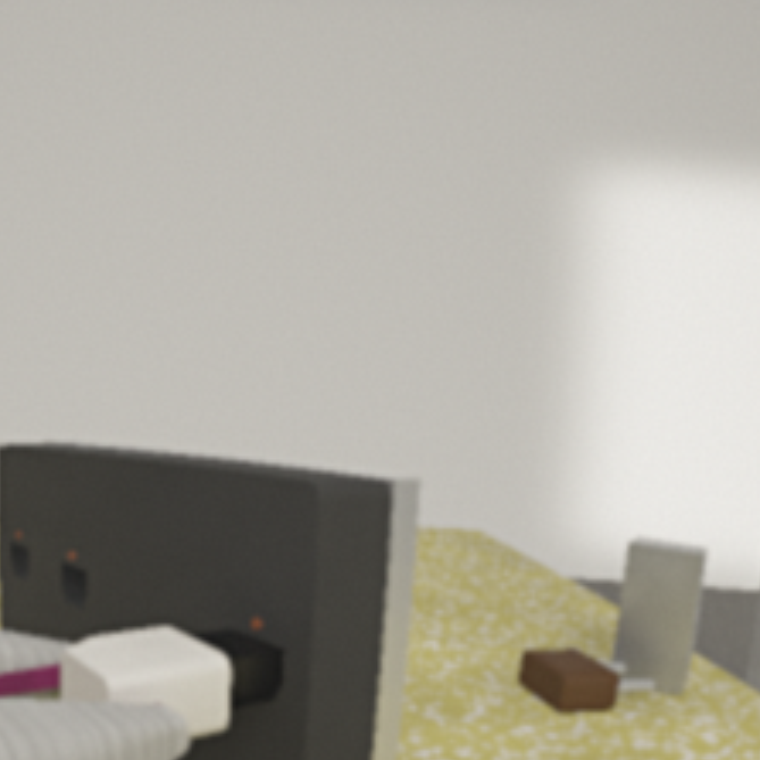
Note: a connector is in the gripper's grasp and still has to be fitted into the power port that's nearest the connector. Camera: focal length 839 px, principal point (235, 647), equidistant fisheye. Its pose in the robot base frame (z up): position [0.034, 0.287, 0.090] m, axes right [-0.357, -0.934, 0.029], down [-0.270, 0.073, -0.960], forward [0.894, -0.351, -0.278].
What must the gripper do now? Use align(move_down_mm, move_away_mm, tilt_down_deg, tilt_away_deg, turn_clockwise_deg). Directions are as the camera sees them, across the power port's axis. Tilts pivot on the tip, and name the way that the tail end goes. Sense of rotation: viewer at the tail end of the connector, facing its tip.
align(0.2, 0.0, 0, 0, -2)
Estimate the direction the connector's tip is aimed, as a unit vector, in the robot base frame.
[0.24, -0.97, 0.00]
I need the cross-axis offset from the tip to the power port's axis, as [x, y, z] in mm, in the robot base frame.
[-0.1, 0.0, -0.1]
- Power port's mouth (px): (255, 666)
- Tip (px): (254, 665)
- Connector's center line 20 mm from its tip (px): (159, 682)
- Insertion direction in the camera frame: [0.82, -0.14, 0.56]
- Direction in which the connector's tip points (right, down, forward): [0.82, -0.14, 0.55]
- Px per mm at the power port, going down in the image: 5.5
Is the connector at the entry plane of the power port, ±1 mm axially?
Yes
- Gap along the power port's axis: 0.2 mm
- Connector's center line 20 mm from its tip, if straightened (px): (159, 683)
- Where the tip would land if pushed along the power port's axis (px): (255, 665)
